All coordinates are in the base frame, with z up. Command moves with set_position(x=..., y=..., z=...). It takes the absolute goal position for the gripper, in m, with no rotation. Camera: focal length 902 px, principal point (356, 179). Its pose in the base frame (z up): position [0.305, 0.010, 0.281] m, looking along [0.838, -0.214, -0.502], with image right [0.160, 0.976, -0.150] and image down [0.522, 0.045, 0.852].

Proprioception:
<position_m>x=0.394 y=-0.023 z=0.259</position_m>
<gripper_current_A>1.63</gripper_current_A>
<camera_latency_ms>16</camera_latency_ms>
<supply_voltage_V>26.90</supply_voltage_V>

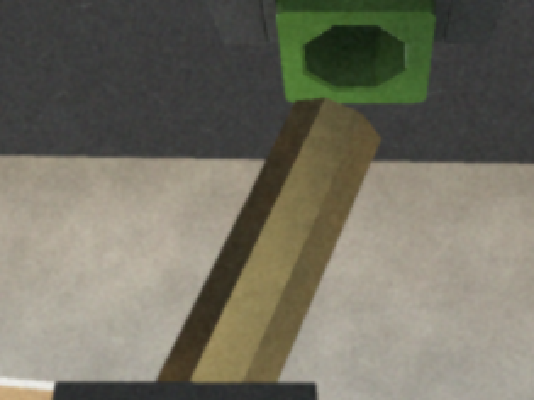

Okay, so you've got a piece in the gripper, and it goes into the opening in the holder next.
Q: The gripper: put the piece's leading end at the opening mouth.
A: set_position(x=0.394, y=-0.022, z=0.248)
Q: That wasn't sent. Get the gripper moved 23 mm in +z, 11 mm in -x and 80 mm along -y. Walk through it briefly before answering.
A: Now at x=0.394 y=-0.023 z=0.259
Move by x=-0.011 y=-0.080 z=0.023
x: 0.394 - 0.011 = 0.383
y: -0.023 - 0.080 = -0.103
z: 0.259 + 0.023 = 0.282
So: set_position(x=0.383, y=-0.103, z=0.282)
